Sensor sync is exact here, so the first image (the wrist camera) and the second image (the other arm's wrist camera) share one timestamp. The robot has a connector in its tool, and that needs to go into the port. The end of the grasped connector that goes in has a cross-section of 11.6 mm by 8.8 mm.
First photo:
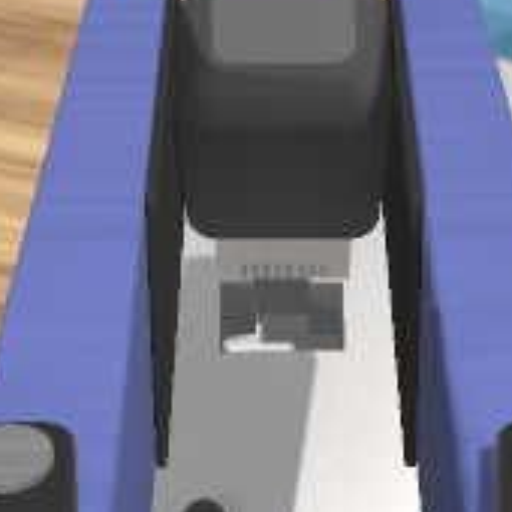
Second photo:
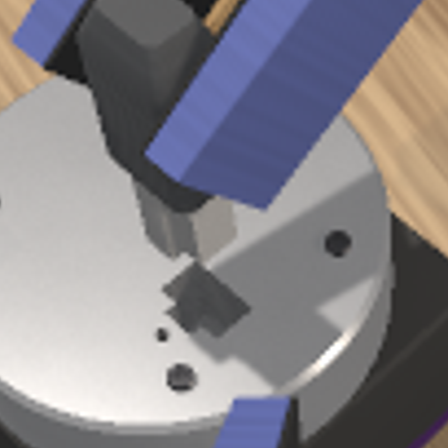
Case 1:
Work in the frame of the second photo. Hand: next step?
It's lined up and straight, so guide it straight in.
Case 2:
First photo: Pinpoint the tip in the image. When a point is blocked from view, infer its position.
(283, 245)
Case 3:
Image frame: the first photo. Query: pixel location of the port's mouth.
(281, 316)
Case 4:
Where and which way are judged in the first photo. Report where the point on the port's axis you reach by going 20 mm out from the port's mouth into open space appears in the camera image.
(280, 236)
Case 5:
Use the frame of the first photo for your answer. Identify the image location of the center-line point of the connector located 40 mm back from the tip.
(283, 35)
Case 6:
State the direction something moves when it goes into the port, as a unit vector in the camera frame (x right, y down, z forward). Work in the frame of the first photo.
[0.01, 0.52, 0.85]
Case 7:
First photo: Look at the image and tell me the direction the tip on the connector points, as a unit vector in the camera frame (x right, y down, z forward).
[0.00, 0.52, 0.86]
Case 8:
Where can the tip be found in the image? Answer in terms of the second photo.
(190, 227)
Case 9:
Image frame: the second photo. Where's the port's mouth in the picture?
(206, 299)
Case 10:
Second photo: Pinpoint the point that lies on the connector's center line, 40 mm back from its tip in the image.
(147, 25)
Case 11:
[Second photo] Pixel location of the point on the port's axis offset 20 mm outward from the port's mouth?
(189, 221)
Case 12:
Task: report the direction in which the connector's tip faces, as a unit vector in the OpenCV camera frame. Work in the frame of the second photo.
[-0.05, 0.49, 0.87]
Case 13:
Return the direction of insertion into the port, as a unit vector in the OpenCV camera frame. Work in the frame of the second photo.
[-0.05, 0.48, 0.88]
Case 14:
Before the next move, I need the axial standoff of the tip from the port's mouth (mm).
18 mm
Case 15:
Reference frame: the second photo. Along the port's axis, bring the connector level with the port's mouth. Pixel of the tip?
(205, 297)
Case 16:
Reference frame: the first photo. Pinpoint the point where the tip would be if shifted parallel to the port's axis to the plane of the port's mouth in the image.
(284, 317)
